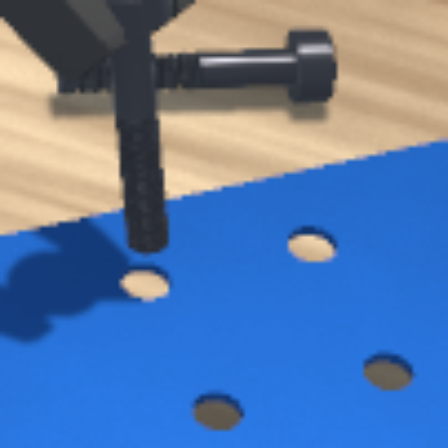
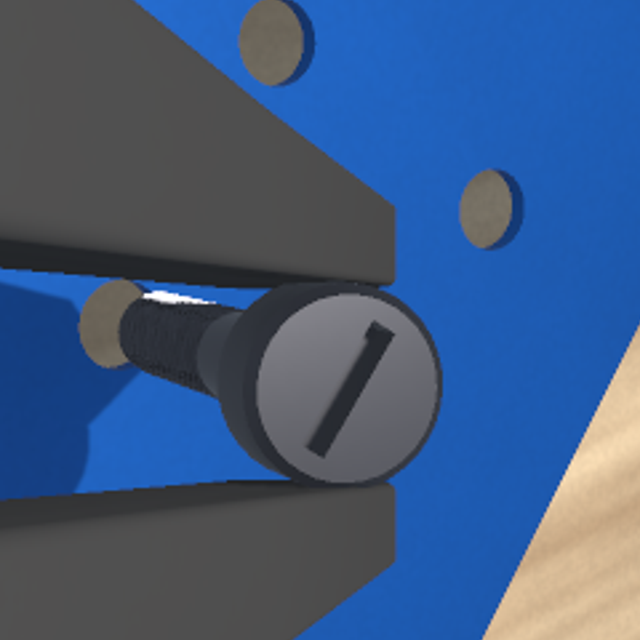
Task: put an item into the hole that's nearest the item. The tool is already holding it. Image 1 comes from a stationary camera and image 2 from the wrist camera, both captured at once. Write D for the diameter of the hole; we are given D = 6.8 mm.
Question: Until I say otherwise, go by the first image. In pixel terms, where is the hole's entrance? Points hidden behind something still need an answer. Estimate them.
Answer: (146,281)

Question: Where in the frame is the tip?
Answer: (148,242)

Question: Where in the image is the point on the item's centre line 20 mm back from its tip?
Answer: (136,119)

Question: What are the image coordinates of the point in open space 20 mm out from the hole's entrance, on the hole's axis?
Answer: (160,177)

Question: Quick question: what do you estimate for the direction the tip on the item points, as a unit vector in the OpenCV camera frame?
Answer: [0.12, 0.86, 0.50]

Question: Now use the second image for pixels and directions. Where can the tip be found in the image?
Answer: (157,332)

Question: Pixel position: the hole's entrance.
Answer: (121,325)

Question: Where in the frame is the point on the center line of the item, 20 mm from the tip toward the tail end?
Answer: (235,355)

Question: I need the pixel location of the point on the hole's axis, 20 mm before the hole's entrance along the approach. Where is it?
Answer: (261,360)

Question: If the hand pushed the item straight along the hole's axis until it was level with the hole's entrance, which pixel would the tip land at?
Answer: (113,321)

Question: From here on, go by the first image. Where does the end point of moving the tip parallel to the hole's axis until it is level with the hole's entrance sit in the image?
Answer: (143,277)

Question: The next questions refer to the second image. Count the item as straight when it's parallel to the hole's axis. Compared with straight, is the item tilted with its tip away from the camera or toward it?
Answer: It's tilted with its tip away from the camera.

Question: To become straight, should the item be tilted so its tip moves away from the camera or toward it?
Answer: It should be tilted so its tip moves toward the camera.

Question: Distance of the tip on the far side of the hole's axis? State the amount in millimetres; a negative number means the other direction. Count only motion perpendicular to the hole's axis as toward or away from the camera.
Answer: -0.7

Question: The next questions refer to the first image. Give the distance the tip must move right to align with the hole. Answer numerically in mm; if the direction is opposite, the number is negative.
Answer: 0.4
